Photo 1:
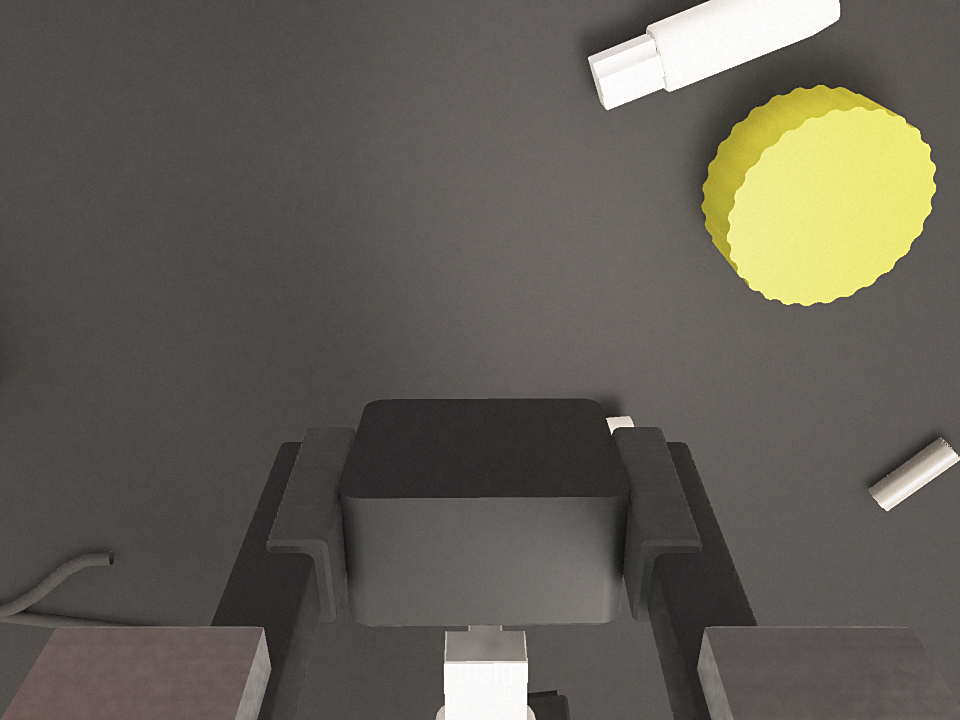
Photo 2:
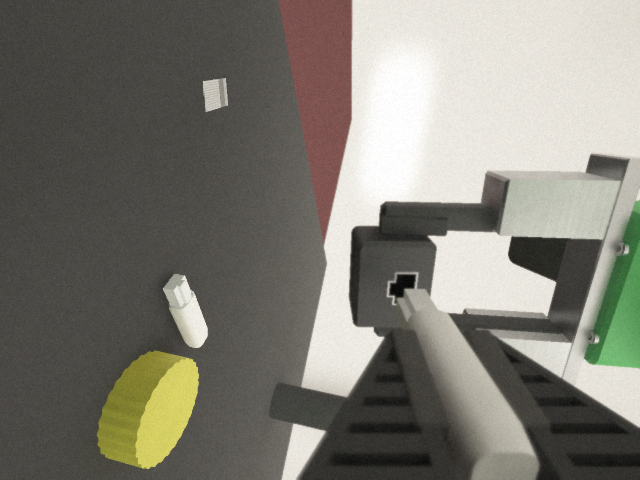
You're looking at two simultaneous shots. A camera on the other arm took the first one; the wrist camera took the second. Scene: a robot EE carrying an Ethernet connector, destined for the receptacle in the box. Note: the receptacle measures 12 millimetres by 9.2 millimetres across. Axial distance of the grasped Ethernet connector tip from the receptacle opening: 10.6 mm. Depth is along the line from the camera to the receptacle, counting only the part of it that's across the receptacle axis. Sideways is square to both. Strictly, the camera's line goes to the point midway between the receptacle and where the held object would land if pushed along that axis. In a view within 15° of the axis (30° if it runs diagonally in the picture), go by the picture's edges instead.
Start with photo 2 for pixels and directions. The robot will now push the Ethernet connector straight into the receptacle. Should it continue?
Yes. It's lined up and straight, so slide it straight in.
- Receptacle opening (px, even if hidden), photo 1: [485, 583]
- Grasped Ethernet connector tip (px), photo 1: [485, 645]
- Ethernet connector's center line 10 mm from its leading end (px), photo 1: [485, 700]
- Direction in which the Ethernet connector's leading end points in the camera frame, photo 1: [0.00, -0.93, -0.36]
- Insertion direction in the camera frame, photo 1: [0.00, -0.93, -0.36]
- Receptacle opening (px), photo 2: [405, 289]
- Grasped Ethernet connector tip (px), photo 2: [412, 304]
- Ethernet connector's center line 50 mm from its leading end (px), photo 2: [484, 445]
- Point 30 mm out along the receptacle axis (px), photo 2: [431, 341]
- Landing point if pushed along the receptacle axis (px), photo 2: [405, 289]
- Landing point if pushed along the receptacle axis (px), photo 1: [485, 583]
